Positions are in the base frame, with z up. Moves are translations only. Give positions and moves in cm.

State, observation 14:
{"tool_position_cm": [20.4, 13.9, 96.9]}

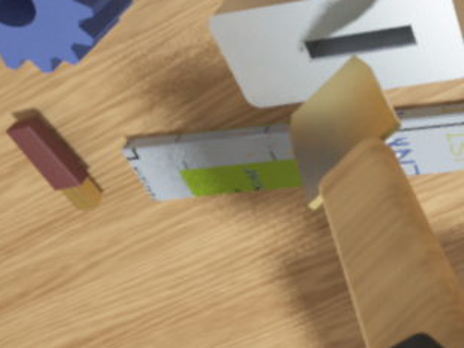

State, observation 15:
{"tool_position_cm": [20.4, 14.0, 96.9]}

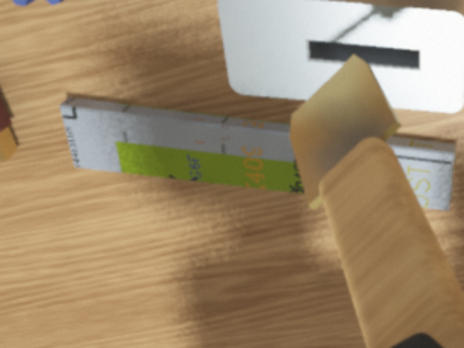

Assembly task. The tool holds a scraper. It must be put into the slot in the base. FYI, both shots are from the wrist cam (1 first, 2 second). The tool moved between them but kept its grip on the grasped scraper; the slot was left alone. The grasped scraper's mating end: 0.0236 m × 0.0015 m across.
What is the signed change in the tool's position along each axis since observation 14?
[0.0, 0.1, 0.0]
